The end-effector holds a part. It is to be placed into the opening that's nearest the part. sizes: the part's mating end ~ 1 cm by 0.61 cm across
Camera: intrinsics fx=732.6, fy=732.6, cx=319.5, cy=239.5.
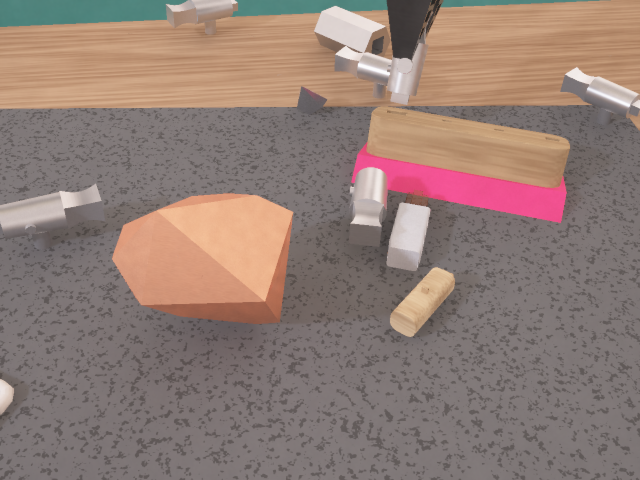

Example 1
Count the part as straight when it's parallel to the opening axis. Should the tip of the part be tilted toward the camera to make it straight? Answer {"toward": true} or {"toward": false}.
{"toward": false}
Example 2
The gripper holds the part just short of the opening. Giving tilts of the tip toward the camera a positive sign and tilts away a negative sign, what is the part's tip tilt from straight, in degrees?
+8°
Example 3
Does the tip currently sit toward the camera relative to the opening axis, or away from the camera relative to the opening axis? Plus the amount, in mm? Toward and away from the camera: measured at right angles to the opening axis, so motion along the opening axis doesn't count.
Can't tell exactly from this view: probably between 10.0 mm toward and 2.0 mm away. I'd look again from closer, or from another side.
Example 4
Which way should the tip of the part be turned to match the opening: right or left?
Right
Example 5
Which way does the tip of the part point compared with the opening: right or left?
Left
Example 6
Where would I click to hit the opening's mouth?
(396, 112)
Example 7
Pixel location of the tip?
(399, 102)
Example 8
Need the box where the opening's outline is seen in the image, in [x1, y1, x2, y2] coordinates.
[386, 109, 406, 115]
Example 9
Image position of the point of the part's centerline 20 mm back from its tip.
(406, 68)
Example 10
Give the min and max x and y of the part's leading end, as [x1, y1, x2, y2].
[390, 101, 407, 104]
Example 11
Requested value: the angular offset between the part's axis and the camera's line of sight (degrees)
86 degrees
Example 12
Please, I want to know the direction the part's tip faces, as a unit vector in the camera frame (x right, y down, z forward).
[-0.19, 0.94, 0.27]
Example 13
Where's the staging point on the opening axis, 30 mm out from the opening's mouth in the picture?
(404, 61)
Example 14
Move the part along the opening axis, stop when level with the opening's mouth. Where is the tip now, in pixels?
(397, 115)
